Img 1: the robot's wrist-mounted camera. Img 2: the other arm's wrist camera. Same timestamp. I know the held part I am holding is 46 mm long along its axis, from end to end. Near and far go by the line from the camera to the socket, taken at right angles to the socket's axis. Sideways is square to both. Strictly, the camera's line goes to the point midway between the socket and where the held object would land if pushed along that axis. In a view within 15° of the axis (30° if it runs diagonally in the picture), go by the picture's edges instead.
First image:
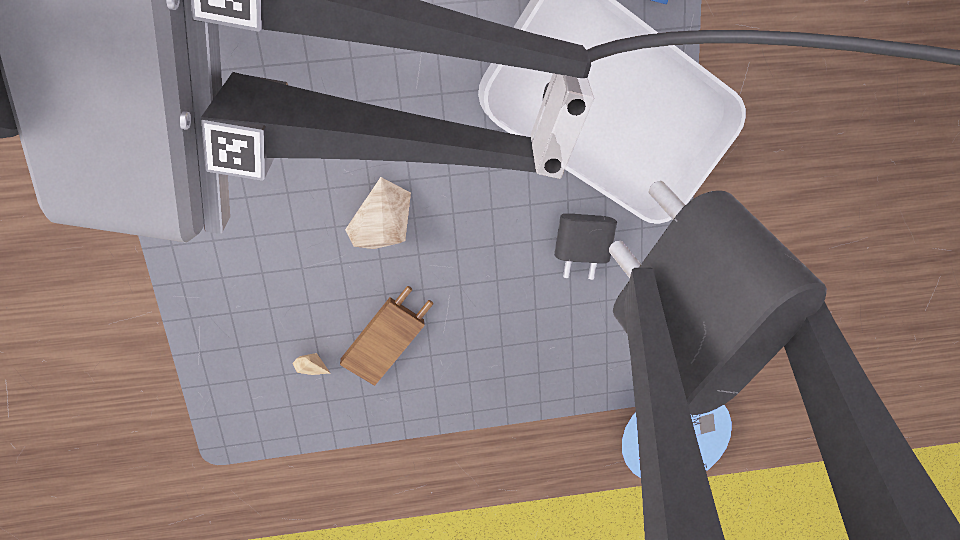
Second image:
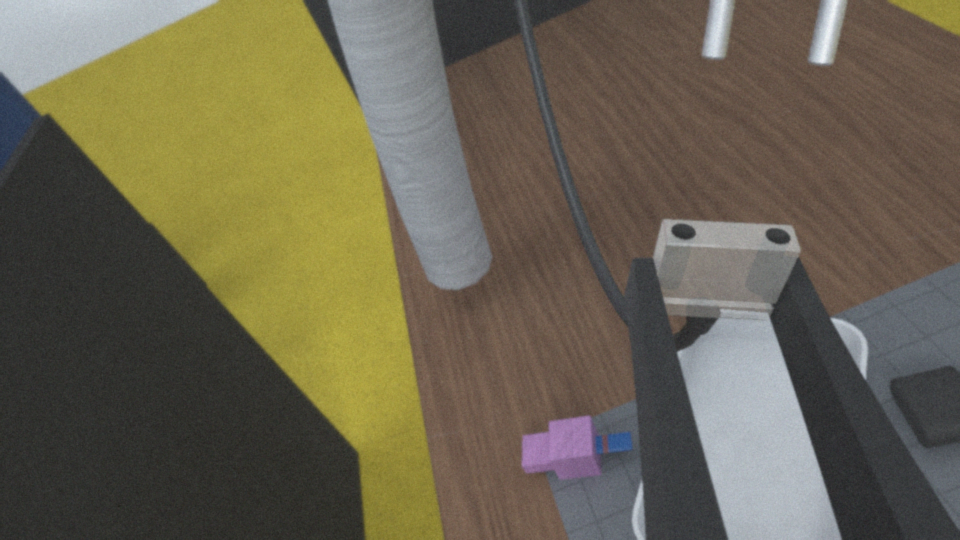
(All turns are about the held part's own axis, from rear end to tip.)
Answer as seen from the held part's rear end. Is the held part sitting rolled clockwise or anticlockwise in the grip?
Clockwise
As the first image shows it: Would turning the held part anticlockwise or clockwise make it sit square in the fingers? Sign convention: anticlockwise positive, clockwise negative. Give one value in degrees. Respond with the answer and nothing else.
+27
